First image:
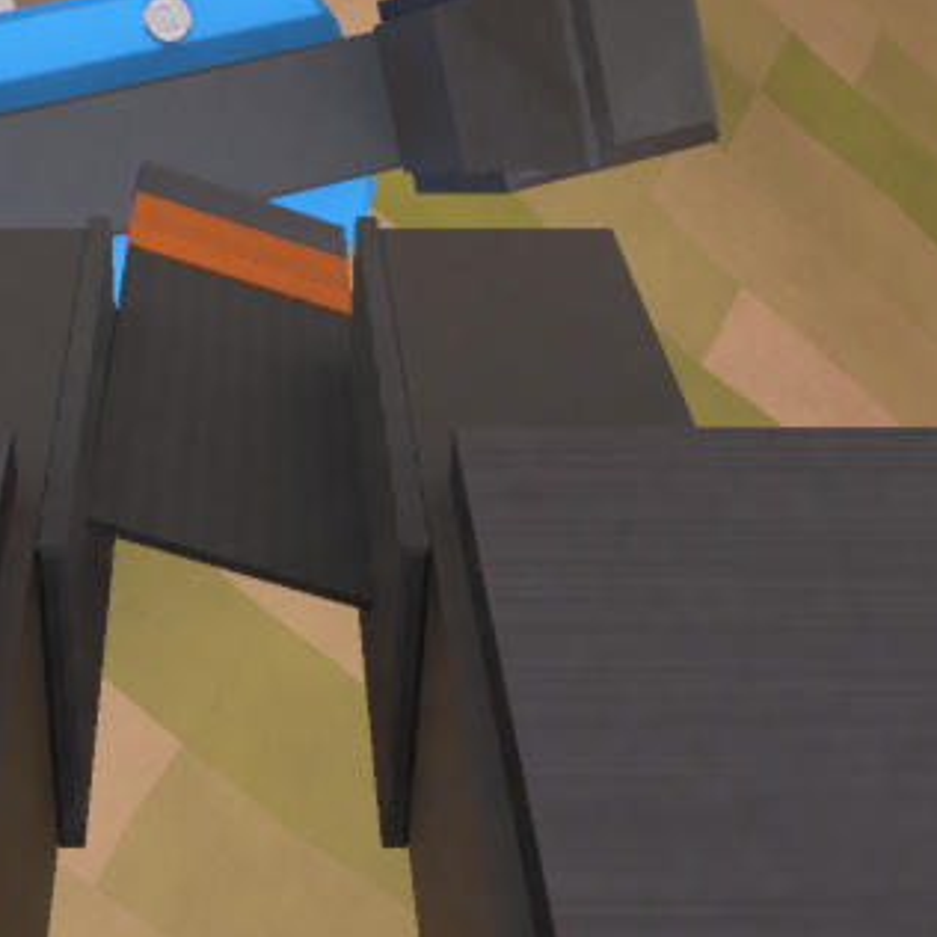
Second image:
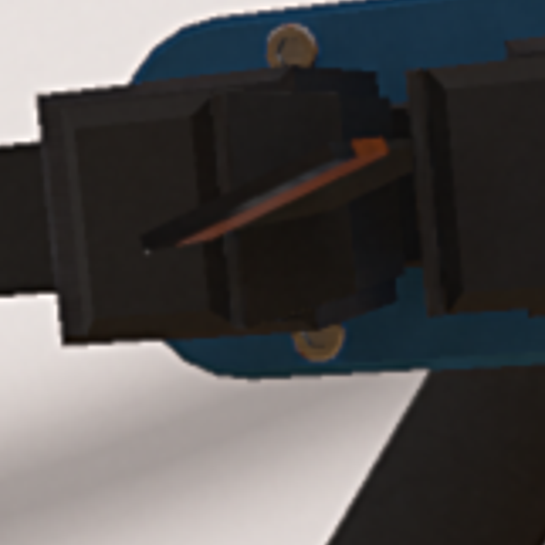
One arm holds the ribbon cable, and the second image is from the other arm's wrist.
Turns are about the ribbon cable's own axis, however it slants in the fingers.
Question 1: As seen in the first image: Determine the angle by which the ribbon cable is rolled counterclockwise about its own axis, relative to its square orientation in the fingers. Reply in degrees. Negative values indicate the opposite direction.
-19.6
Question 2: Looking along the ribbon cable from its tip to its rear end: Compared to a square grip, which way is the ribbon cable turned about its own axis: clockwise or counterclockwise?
Counterclockwise
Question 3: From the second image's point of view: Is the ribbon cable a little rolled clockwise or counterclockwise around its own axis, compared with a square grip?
Counterclockwise
